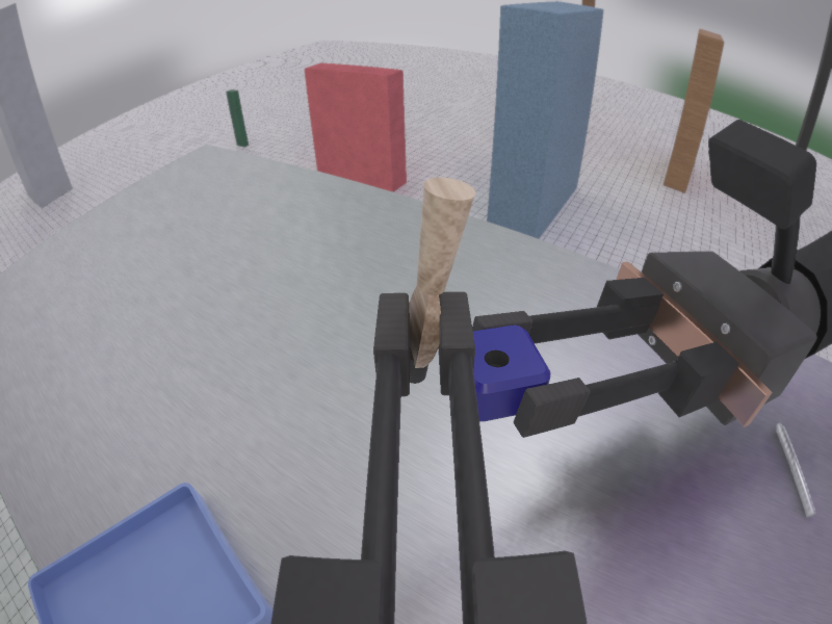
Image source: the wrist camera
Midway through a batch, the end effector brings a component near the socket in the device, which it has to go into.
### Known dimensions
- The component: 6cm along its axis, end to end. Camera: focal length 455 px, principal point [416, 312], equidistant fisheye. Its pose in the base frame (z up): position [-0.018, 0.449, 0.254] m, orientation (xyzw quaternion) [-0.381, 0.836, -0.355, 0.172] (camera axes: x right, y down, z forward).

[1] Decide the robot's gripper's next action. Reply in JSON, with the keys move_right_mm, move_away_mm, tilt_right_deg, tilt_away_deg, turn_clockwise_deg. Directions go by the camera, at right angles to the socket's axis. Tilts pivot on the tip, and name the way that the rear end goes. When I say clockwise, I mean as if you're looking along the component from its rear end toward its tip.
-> {"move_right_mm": 25.9, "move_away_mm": 15.5, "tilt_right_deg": -9, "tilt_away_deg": 3, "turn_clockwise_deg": 0}
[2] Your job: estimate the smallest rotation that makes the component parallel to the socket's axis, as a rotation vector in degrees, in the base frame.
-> [-5, 9, 1]
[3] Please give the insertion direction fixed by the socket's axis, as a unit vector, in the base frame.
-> [-0.09, 0.07, -0.99]
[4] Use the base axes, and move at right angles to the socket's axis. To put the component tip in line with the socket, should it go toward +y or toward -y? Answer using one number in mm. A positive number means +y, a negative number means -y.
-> -29.1
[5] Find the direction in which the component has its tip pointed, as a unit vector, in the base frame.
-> [0.06, 0.15, -0.99]
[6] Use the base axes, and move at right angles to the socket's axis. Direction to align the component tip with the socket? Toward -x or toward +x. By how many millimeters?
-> -x, 8.0 mm
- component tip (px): [413, 374]
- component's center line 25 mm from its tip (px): [426, 311]
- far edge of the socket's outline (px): [496, 350]
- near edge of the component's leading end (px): [412, 383]
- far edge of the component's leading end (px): [414, 365]
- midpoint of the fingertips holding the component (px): [423, 316]
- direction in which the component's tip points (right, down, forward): [-0.13, 0.75, 0.64]
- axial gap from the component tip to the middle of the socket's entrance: 6.3 mm
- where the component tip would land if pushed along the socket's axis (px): [414, 388]
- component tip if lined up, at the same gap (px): [498, 344]
